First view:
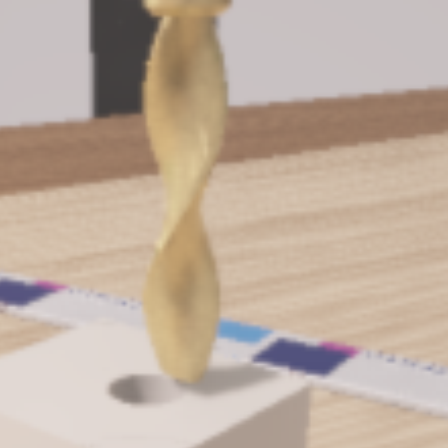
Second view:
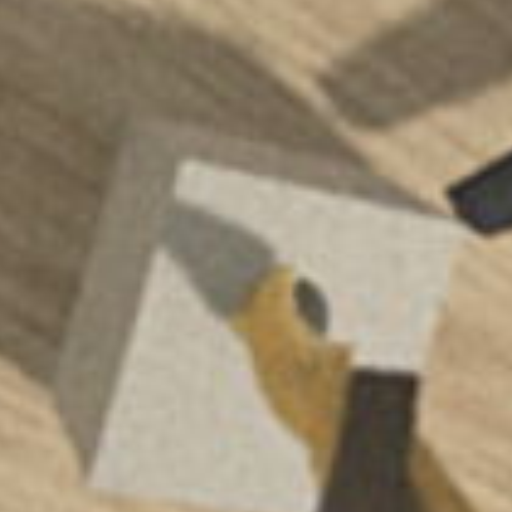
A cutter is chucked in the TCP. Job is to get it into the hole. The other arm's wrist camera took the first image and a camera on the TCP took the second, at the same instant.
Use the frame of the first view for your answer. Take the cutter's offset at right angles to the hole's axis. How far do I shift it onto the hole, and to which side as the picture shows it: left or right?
4.2 mm to the left
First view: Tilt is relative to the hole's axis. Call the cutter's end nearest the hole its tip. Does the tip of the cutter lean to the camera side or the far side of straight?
It leans to the camera side, by 4°.
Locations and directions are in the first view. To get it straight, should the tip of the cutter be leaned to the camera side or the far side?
Lean it 4° to the far side.
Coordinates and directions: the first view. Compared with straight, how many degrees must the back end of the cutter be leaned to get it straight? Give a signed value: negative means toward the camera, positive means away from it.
-4°
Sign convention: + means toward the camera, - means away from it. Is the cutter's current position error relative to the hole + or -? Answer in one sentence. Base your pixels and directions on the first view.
The error is -.
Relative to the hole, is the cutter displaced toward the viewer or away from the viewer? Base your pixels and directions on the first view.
Away from the viewer
